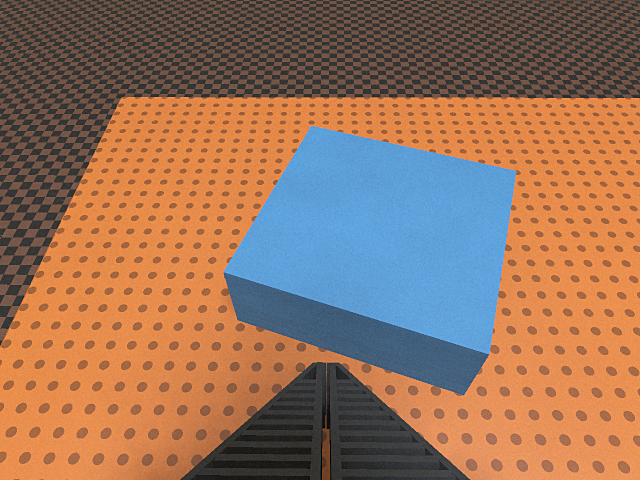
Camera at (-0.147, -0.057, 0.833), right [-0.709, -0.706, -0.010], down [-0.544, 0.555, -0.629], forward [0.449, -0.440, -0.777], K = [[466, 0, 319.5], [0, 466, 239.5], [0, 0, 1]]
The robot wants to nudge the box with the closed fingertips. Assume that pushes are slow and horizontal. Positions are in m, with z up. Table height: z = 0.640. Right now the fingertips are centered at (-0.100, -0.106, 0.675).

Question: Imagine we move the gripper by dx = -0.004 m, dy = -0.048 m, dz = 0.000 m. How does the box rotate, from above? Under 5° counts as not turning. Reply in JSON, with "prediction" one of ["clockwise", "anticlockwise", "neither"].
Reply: {"prediction": "anticlockwise"}

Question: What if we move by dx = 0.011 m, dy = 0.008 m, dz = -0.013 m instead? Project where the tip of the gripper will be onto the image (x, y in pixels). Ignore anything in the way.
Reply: (290, 381)

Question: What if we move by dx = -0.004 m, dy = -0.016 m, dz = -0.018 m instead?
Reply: (361, 371)

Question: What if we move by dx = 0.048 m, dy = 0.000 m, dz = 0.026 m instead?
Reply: (229, 252)

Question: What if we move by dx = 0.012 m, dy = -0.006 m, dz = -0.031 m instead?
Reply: (315, 372)

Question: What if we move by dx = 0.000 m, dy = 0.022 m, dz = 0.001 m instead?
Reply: (280, 415)

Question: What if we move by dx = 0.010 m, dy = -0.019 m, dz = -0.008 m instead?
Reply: (342, 330)
